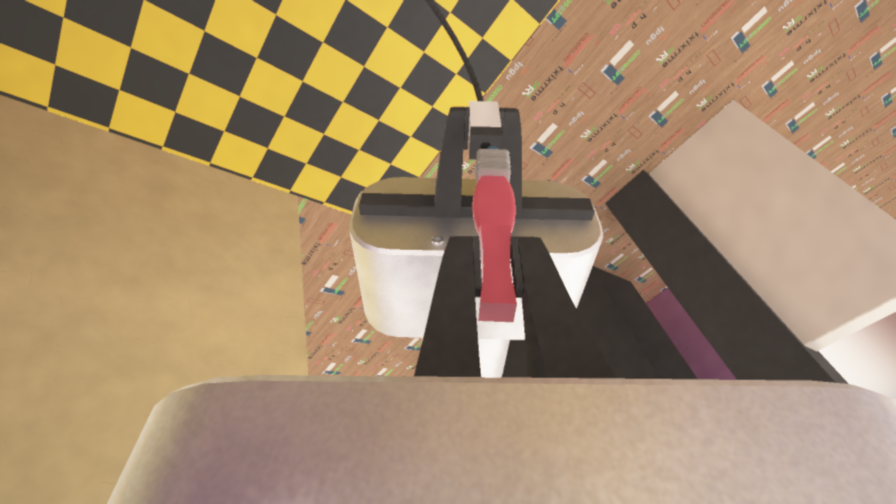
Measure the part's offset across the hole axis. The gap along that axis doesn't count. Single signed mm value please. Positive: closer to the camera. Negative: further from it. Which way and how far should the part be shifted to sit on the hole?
-7.4
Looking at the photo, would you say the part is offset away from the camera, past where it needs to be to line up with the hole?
No
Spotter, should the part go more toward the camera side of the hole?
No
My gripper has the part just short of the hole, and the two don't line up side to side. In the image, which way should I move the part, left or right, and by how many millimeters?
Left, 2.2 mm
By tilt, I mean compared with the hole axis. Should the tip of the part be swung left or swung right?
It should be swung left.
